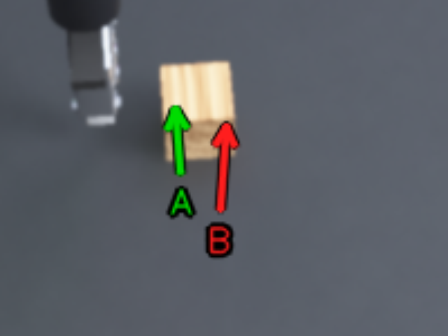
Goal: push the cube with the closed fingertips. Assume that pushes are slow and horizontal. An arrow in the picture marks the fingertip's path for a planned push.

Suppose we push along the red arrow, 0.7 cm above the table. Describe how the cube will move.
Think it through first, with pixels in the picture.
The push goes from (220, 208) to (226, 126).
In the picture, it goes mostly up.
The center of mass is at (197, 111). Projected to the push's height, it's at (197, 121).
The push's line passes right of the center of mass.
Pushing up, right of the center of mass, turns it counterclockwise.
Answer: It slides, and turns counterclockwise by about 30° (seen from above).
